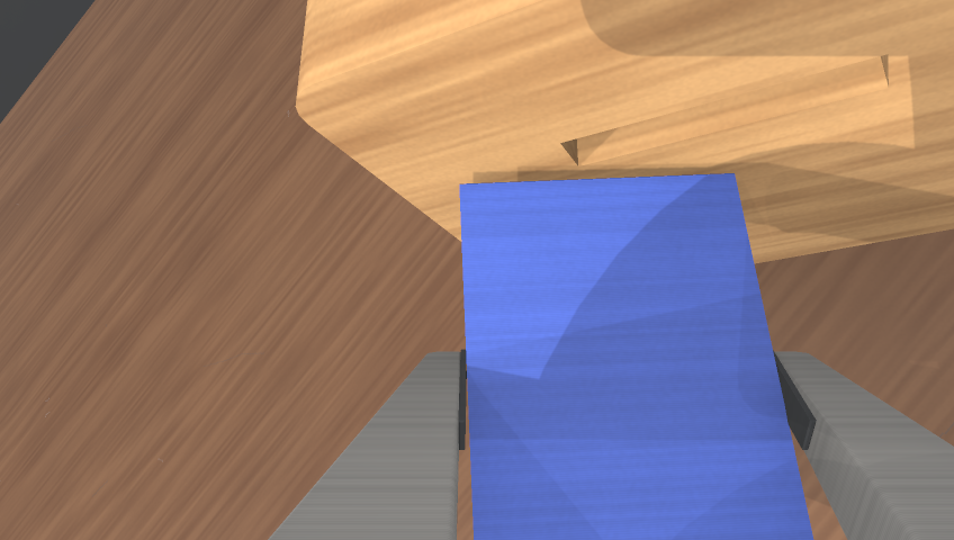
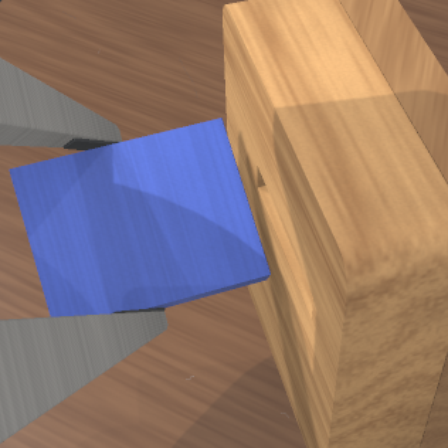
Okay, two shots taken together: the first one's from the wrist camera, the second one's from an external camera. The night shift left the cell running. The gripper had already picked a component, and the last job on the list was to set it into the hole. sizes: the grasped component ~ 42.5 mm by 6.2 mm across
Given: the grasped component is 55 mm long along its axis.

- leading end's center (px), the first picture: [594, 188]
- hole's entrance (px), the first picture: [714, 117]
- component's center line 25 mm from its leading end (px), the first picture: [613, 338]
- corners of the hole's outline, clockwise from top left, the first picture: [560, 143], [887, 54], [888, 87], [578, 166]
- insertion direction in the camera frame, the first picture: [0.00, -0.92, 0.38]
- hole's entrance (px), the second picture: [283, 238]
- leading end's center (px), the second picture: [244, 199]
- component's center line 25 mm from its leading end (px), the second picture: [150, 223]
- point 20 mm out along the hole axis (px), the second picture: [202, 256]
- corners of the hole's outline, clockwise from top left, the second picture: [257, 165], [313, 297], [311, 318], [257, 187]
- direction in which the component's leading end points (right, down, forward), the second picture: [0.95, -0.27, 0.16]
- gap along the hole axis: 4.0 mm
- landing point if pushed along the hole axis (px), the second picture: [259, 195]
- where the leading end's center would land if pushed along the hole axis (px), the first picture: [592, 166]
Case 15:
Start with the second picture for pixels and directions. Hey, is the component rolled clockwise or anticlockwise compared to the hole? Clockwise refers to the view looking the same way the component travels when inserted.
clockwise
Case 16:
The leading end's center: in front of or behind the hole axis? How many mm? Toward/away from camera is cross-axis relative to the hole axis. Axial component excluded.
17.0 mm behind
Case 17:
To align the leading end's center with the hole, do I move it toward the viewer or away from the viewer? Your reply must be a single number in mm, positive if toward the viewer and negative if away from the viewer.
17.0
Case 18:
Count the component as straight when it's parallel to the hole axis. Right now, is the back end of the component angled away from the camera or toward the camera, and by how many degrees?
Toward the camera, 1.8 degrees
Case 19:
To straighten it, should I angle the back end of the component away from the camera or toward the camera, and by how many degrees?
Away from the camera, 1.8 degrees
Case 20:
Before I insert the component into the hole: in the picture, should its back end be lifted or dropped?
Lifted
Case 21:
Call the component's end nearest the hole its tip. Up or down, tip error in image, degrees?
Up 2.2°
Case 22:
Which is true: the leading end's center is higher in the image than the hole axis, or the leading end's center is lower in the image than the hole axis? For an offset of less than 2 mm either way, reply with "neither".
higher
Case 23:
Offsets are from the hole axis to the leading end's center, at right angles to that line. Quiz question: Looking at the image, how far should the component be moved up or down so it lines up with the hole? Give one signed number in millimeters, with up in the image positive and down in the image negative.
-11.6 mm
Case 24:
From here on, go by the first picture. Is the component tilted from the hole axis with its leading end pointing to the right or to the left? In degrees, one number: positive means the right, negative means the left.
-2.8
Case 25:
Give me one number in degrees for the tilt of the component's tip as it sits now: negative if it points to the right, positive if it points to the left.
+2.8°
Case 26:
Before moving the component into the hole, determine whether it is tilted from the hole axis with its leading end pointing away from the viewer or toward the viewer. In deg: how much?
0.5° away
